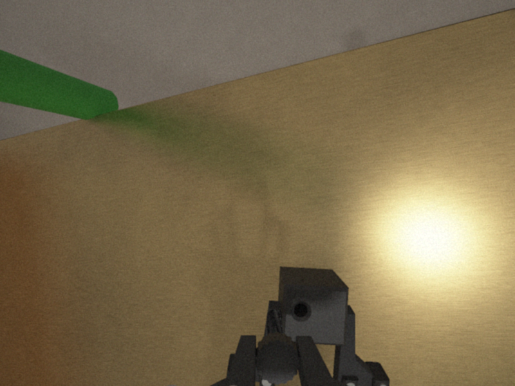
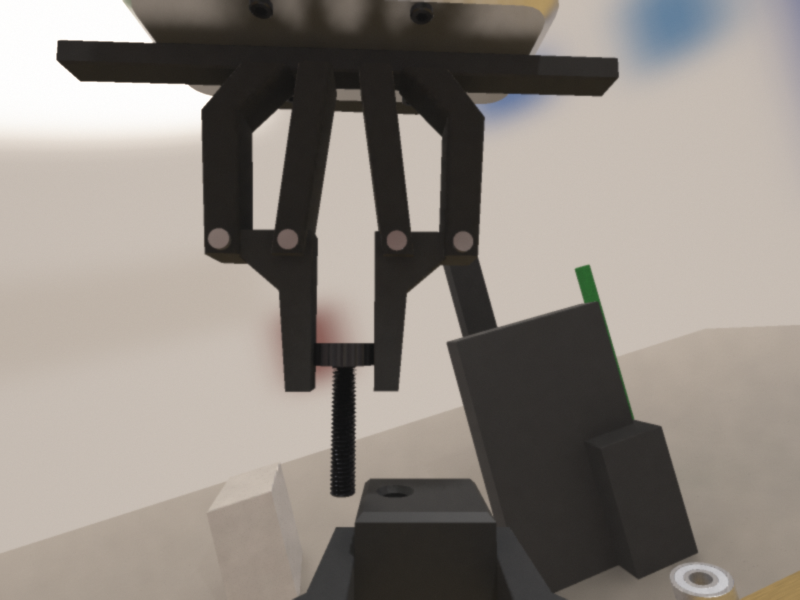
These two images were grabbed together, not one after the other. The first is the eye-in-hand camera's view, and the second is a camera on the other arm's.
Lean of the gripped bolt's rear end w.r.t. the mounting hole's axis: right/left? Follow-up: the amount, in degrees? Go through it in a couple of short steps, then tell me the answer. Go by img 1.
Tip at [273, 315]
30 mm back along its center line: [276, 354]
If it were straight, that would be at [276, 354]
The difference has a component of 0.0 px left
At about 2.99 px/mm, that's 0.0 / 2.99 = 0.0 mm
Its rear end leans asin(0.0 / 30) = 0° that way
Answer: 0°
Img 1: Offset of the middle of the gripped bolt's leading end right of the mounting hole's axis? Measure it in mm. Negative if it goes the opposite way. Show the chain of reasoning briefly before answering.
Tip at [273, 315], mounting hole at [301, 311]
Gap along the axis ≈ 0.2 mm
Pushed straight in, it lands at [273, 315]
Its miss has a component of 27.9 px left
Scale that way ≈ 2.28 px/mm
Offset = 27.9 / 2.28 = 12.2 mm
Answer: -12.2
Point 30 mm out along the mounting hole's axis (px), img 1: [313, 349]
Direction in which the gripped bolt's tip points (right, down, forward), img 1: [0.01, -0.01, 1.00]
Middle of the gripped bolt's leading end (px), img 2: [342, 493]
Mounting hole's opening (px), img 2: [395, 491]
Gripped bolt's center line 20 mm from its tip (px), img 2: [343, 405]
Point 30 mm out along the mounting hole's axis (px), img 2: [395, 362]
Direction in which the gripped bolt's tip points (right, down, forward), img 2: [0.00, 1.00, -0.10]
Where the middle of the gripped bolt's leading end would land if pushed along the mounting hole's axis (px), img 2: [342, 494]
